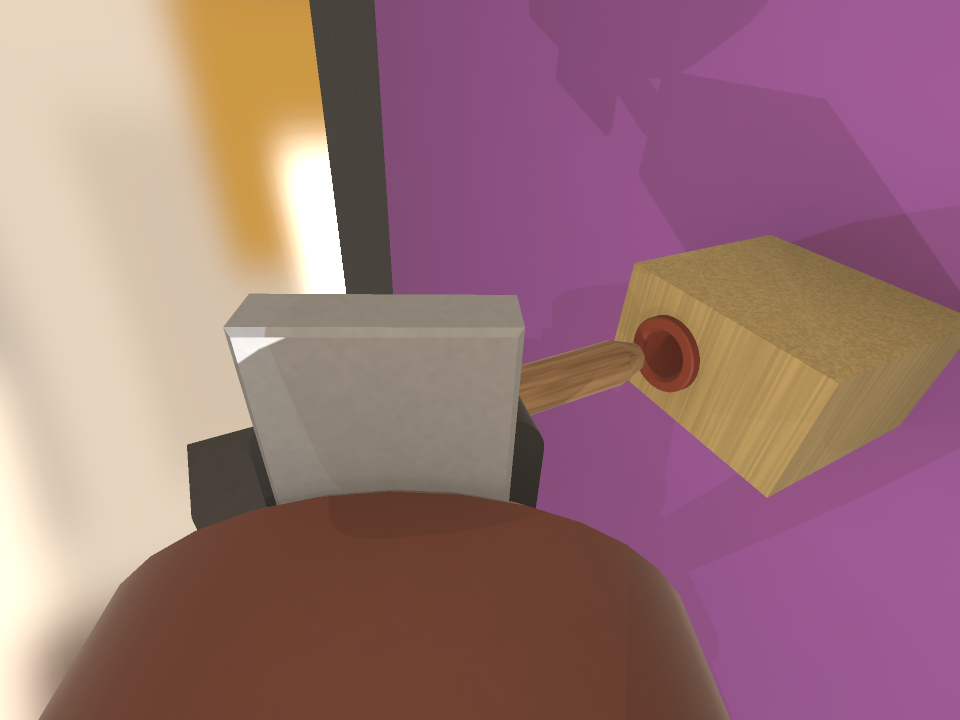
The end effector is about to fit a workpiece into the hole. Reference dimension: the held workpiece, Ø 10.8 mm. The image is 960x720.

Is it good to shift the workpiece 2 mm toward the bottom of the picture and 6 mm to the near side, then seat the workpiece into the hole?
Yes. It's already straight, so go ahead.
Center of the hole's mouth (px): [660, 355]
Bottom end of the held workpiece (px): [634, 356]
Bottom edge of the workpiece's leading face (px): [638, 369]
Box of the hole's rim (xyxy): [641, 330, 680, 379]
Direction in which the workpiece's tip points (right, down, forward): [0.88, -0.24, 0.40]
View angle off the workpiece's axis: 49°
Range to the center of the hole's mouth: 11.8 cm
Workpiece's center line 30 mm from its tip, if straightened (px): [527, 389]
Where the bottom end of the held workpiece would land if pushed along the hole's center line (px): [639, 354]
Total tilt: 0°
